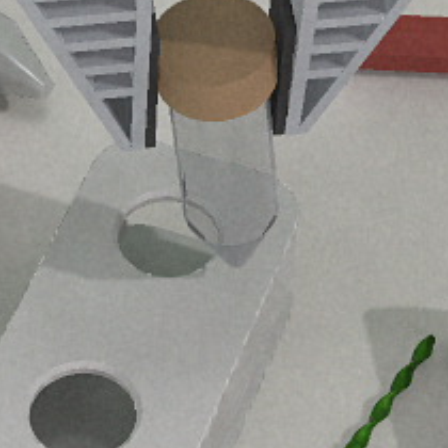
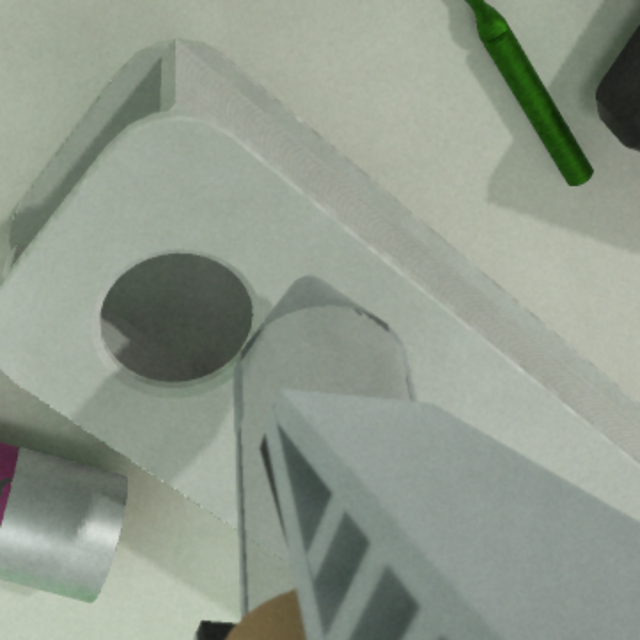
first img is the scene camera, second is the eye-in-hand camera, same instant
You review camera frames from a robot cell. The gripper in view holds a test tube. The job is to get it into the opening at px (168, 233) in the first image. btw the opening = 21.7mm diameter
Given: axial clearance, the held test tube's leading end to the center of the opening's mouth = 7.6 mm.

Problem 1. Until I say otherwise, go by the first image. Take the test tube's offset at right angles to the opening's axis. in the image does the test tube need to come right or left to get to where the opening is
left
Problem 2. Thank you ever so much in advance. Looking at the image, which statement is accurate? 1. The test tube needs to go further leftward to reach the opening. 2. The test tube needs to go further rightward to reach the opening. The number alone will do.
1
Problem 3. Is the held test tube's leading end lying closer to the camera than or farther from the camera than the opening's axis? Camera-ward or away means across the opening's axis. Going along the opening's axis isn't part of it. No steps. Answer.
Closer
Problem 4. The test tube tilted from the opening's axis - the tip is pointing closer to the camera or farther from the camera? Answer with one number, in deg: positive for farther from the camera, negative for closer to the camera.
1
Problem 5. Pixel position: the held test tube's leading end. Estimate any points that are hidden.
[236, 258]
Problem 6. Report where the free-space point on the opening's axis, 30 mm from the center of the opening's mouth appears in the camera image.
[169, 141]
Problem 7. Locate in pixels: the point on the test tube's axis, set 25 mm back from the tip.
[228, 183]
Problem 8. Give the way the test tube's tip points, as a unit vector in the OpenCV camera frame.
[0.10, 0.67, 0.74]
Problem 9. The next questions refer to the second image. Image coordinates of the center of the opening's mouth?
[175, 327]
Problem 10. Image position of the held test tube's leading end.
[307, 292]
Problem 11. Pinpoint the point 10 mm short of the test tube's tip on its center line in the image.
[313, 338]
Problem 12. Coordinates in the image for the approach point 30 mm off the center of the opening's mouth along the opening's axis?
[175, 454]
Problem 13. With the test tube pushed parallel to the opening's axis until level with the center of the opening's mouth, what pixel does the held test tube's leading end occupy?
[302, 264]
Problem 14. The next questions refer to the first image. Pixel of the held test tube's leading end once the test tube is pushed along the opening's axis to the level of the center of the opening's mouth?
[235, 280]
